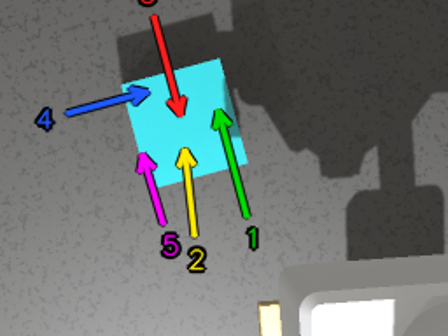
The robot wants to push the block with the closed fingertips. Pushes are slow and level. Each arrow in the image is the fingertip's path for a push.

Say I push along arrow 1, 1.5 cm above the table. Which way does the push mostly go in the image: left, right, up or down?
up

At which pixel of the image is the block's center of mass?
(182, 122)

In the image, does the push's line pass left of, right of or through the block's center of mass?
Right of it

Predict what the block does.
It slides, and turns counterclockwise by about 25° (seen from above).
